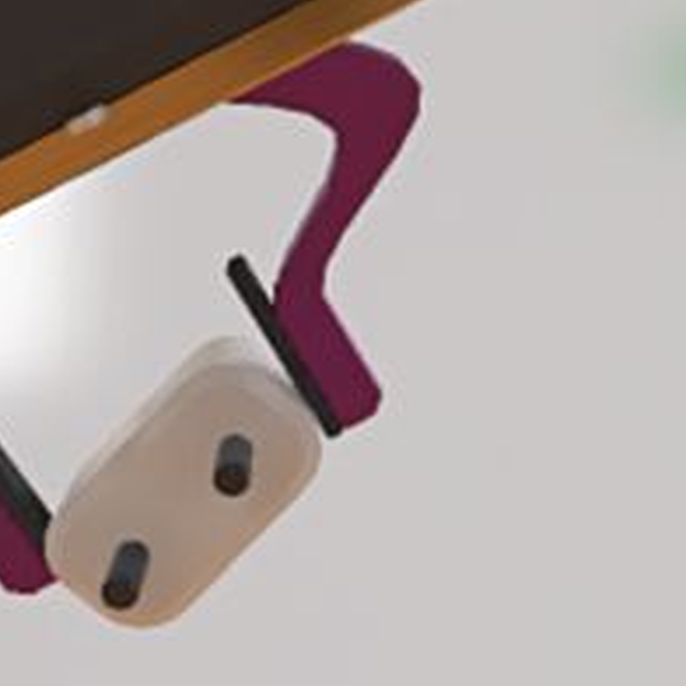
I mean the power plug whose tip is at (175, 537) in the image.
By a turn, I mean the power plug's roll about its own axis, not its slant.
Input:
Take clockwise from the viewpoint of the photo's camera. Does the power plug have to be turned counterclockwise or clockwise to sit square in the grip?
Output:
clockwise

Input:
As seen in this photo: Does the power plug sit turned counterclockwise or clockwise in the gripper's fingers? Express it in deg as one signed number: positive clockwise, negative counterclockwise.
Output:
-17

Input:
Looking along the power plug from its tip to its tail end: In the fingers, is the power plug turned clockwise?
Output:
no

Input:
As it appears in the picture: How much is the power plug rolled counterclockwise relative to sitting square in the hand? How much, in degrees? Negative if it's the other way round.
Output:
17
